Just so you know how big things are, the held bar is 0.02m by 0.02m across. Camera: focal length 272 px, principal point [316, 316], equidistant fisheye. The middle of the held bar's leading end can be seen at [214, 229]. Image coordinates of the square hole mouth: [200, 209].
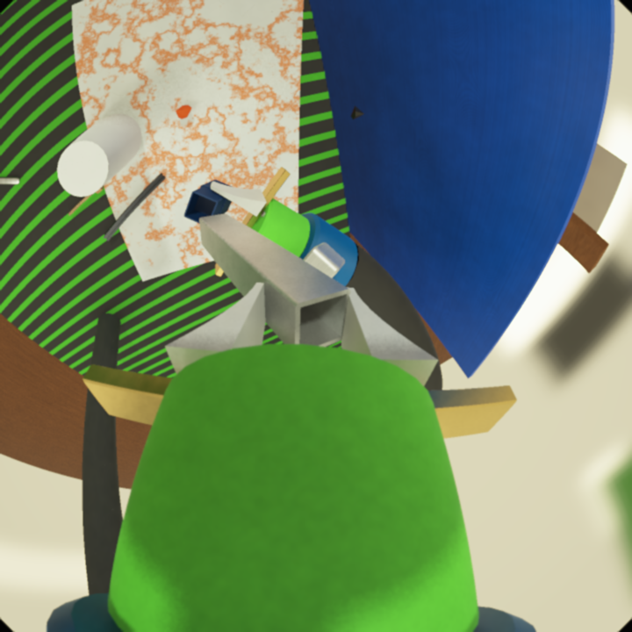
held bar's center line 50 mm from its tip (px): [237, 249]
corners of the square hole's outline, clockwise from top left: [193, 192], [216, 202], [207, 225], [184, 215]
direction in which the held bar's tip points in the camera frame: [-0.56, -0.48, 0.68]
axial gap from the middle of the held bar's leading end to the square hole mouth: 22.1 mm
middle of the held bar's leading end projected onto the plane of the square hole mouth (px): [222, 220]
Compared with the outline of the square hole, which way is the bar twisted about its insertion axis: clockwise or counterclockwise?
It's twisted counterclockwise.
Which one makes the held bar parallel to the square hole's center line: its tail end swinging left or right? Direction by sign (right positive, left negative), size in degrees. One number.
-32
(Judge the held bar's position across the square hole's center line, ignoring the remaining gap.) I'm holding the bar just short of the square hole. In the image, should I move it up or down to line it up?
up
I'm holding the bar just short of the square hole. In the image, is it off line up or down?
down
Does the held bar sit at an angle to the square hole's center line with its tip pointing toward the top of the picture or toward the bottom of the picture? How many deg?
0°
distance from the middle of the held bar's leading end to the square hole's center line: 20.5 mm
